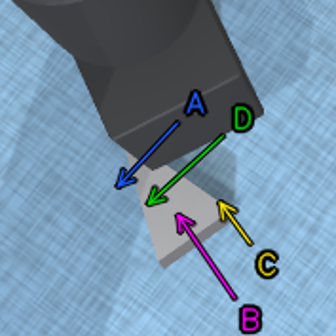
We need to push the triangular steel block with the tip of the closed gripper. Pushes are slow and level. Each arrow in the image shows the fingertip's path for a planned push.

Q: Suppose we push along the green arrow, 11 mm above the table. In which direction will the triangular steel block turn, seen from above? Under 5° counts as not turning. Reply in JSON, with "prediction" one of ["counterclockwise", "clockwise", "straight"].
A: {"prediction": "counterclockwise"}
